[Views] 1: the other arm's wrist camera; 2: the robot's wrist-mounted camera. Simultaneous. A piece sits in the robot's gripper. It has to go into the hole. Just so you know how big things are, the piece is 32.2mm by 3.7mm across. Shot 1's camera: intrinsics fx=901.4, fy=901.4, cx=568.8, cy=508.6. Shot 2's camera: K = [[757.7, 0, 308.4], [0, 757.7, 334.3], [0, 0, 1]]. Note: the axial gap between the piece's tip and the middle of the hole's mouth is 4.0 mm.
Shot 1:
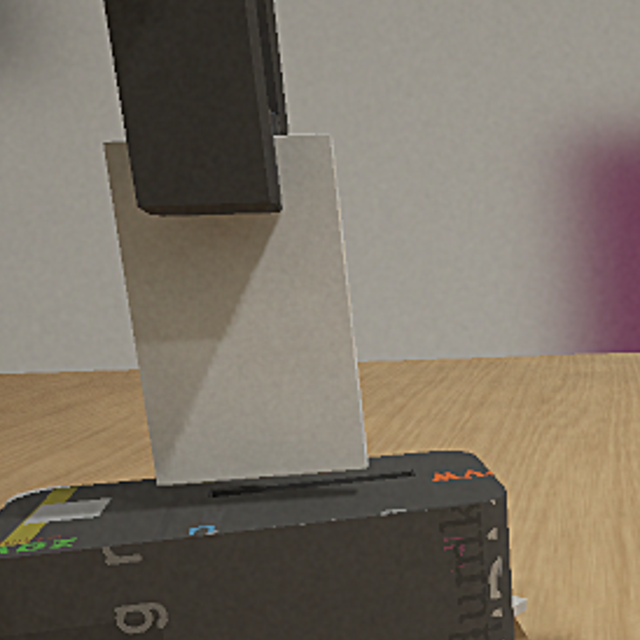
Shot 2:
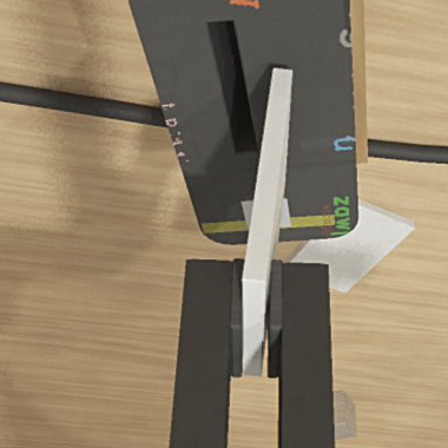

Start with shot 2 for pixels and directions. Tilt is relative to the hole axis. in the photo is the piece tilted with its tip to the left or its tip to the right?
right
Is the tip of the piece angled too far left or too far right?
Too far right
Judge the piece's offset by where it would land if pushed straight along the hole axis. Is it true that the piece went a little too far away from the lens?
Yes
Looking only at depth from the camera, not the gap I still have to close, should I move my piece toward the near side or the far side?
Toward the near side.
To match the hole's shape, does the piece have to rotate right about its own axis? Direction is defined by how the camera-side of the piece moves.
no
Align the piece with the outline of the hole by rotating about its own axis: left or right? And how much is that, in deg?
left, 9°
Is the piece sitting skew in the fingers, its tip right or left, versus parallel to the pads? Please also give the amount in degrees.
right, 5°
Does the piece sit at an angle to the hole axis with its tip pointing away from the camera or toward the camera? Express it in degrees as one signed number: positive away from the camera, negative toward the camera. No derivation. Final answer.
-1
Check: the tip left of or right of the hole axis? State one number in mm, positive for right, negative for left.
+9.6
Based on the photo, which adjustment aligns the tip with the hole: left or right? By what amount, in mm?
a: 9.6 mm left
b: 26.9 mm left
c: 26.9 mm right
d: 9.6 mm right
a
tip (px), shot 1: [265, 476]
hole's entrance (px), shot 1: [314, 482]
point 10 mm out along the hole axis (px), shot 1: [307, 425]
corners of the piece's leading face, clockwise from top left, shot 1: [157, 486], [164, 482], [368, 466], [366, 469]
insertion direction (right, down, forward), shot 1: [0.04, 0.96, 0.28]
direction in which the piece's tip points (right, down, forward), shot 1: [0.06, 0.98, 0.20]
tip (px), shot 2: [279, 130]
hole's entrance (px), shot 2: [234, 93]
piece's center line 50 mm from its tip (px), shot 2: [253, 329]
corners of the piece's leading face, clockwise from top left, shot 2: [273, 67], [292, 69], [284, 183], [268, 182]
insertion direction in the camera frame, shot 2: [-0.01, -0.85, 0.53]
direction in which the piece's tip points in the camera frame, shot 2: [0.07, -0.85, 0.52]
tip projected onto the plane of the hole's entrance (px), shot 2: [279, 117]
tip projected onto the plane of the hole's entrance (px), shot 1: [269, 500]
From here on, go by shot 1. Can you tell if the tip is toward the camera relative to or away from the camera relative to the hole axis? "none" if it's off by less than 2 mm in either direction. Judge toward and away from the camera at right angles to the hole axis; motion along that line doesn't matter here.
toward
